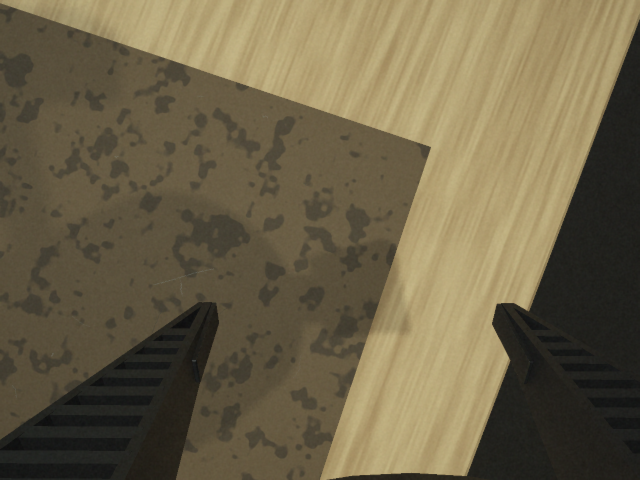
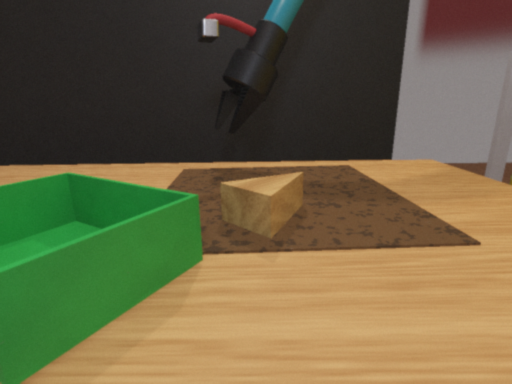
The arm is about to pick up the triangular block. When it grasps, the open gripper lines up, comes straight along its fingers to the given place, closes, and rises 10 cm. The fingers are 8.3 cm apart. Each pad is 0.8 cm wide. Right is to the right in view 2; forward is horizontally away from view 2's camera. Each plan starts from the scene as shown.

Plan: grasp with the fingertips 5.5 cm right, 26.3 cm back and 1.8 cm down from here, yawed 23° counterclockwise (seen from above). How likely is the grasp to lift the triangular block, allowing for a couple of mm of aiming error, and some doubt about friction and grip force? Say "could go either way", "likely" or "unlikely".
unlikely

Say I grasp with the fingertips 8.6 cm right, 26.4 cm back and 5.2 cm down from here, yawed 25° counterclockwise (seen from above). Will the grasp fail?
Yes.

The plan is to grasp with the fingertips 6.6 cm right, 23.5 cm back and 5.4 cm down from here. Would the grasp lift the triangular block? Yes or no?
Yes

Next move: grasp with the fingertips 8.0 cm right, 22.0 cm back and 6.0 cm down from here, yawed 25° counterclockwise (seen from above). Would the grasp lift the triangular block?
Yes.

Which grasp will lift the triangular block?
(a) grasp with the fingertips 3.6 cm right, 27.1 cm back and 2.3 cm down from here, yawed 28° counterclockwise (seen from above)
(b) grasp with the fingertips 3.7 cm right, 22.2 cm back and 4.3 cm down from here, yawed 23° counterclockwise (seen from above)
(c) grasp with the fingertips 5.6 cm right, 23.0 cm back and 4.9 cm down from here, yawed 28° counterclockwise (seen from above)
(c)

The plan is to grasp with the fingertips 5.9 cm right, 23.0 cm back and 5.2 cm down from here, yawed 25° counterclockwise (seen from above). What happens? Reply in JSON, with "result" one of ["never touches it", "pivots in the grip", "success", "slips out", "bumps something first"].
{"result": "success"}

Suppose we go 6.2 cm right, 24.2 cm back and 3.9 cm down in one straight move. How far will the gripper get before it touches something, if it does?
About 18.0 cm

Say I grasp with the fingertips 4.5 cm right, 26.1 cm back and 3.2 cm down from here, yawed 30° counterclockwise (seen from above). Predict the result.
It's held firmly, and lifts cleanly.
